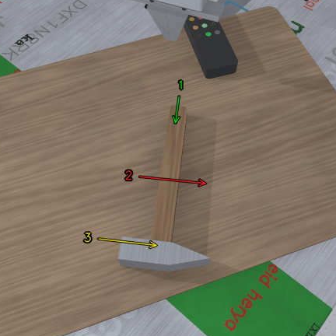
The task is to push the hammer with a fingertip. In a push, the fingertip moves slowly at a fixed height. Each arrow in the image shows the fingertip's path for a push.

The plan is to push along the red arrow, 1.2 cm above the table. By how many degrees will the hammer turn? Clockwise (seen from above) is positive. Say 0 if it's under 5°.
36
